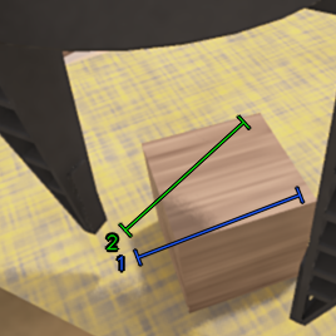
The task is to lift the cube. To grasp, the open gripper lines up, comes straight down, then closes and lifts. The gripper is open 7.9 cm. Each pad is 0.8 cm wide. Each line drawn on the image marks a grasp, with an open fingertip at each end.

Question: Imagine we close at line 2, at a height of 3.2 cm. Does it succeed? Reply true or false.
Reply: false
